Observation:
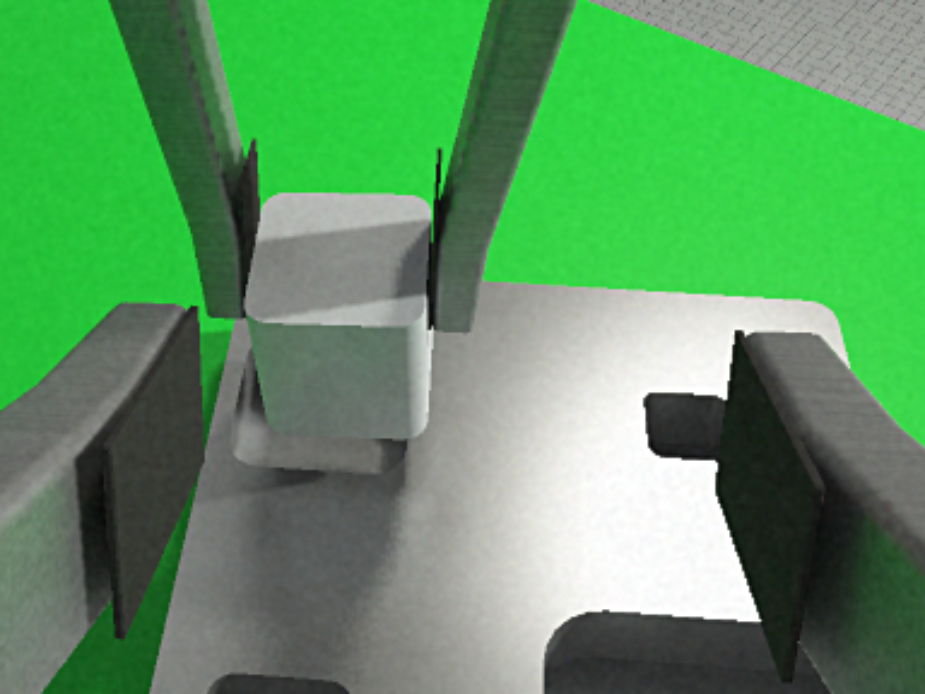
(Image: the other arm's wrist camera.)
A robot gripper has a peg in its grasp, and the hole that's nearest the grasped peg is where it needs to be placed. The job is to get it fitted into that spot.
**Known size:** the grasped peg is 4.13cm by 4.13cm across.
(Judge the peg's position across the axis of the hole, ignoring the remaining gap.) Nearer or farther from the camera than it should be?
nearer
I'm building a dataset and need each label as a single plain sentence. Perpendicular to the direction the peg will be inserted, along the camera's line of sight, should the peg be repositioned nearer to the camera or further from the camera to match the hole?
It should be repositioned further from the camera.
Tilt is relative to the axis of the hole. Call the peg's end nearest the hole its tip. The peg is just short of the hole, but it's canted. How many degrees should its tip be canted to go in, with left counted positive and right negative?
+3.2°
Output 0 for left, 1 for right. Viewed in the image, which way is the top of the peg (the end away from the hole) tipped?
0
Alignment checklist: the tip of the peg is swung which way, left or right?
right
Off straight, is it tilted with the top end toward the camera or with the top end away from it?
Top toward
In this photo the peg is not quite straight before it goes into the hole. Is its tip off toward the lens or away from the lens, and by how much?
Away from the lens, 5.4°
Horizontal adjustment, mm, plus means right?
-7.6 mm
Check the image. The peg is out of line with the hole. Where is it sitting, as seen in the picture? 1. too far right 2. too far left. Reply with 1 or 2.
1
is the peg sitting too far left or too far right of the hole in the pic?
too far right
